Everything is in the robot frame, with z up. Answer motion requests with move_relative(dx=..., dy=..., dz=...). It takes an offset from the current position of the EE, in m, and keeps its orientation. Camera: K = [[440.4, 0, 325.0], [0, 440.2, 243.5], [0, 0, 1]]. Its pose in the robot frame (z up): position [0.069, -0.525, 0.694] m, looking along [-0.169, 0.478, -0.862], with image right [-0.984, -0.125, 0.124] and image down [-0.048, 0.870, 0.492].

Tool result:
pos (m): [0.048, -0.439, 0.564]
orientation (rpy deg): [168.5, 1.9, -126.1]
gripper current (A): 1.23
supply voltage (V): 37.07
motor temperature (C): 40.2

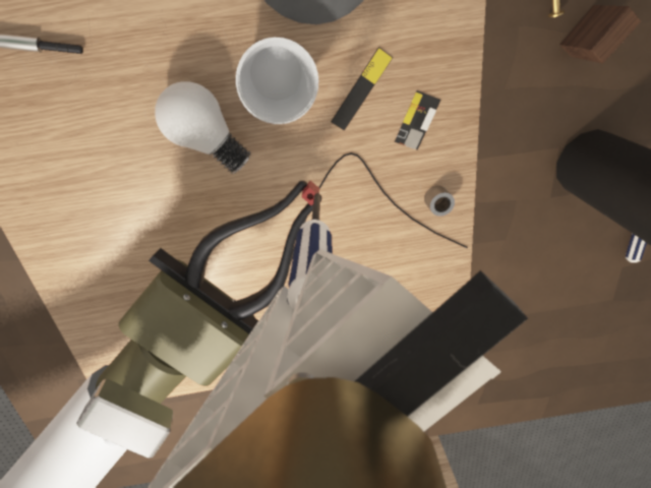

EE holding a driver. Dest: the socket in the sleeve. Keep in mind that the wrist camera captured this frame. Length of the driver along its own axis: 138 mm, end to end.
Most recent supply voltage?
37.07 V

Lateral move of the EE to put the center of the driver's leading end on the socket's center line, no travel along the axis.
move_relative(dx=0.004, dy=0.004, dz=0.000)
